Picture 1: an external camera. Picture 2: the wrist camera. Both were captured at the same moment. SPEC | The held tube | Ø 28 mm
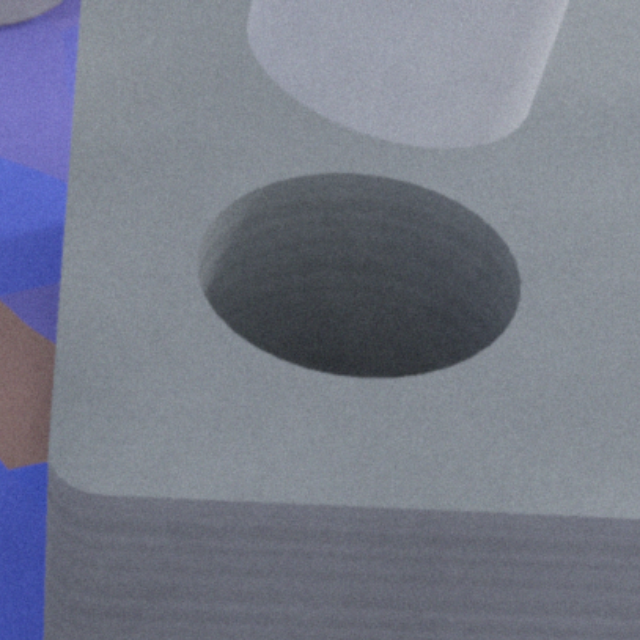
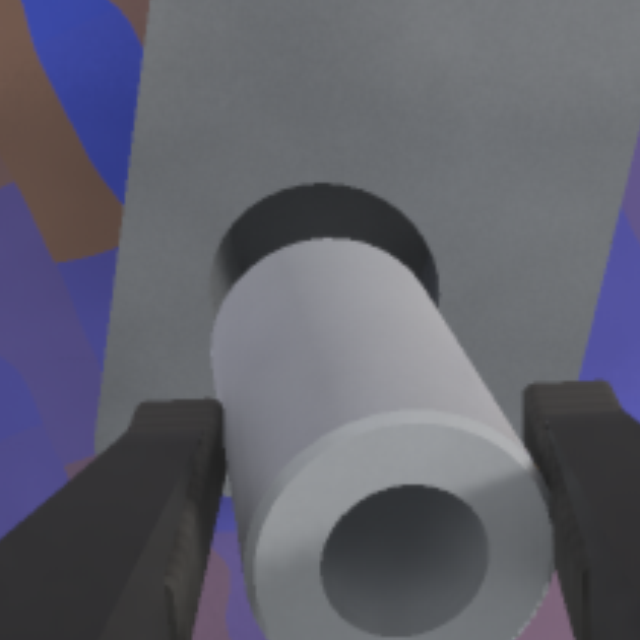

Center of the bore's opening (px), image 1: [359, 271]
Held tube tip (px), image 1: [390, 60]
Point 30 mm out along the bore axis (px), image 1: [389, 19]
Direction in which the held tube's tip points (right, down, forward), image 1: [-0.29, 0.74, 0.60]
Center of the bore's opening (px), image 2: [323, 294]
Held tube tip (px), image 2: [325, 347]
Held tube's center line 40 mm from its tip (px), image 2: [386, 511]
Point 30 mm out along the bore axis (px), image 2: [313, 385]
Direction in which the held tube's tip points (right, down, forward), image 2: [-0.14, -0.27, 0.95]
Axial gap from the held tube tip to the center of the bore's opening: 23.9 mm
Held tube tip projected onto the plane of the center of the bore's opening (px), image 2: [332, 279]
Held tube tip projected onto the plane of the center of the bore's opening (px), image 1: [367, 257]

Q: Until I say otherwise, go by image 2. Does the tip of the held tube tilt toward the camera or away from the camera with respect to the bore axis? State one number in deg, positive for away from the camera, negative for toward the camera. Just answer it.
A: 2

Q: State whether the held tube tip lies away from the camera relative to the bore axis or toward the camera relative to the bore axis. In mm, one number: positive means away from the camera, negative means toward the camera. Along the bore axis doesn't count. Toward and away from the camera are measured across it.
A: -2.3

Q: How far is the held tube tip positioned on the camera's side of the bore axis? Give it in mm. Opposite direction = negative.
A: 2.3

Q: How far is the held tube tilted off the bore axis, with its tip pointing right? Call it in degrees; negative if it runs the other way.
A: -10

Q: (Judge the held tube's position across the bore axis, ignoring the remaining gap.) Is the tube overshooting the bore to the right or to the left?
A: right

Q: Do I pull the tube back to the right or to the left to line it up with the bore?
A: left

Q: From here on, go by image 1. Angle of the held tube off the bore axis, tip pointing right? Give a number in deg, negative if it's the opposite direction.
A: -10
